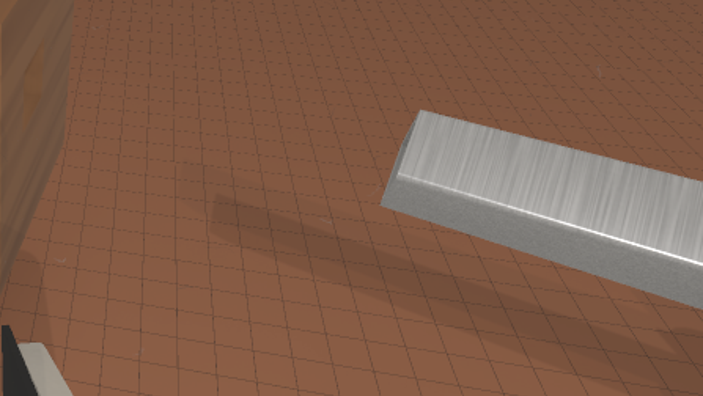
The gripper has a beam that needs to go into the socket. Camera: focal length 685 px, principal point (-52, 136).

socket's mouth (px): (33, 84)
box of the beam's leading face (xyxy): [379, 107, 421, 207]
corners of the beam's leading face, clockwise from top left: (421, 107), (396, 177), (379, 207), (402, 142)
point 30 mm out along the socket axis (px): (178, 109)
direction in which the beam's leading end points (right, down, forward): [-0.82, -0.31, 0.48]
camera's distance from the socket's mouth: 14.9 cm
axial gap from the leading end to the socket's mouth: 70.8 mm
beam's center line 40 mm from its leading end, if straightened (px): (665, 204)
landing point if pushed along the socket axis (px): (37, 96)

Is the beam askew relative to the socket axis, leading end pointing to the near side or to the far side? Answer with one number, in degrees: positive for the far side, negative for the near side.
+11.2

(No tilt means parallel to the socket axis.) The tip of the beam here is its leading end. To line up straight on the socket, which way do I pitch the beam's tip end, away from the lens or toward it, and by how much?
Toward the lens, 11.2°

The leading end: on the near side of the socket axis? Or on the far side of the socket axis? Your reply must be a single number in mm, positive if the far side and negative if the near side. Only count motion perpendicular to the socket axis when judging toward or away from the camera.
+5.6

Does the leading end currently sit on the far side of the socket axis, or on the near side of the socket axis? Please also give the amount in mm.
far side, 5.6 mm

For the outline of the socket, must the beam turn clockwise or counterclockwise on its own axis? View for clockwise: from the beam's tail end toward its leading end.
clockwise

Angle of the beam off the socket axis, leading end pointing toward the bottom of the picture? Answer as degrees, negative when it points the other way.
-7.4

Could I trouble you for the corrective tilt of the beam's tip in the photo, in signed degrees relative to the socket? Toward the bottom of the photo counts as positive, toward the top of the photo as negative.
+7.4°

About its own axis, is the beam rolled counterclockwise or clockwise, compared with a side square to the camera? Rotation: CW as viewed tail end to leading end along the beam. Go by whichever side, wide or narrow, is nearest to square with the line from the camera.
clockwise

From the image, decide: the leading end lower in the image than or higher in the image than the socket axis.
lower

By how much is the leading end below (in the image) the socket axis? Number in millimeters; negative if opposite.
+2.3
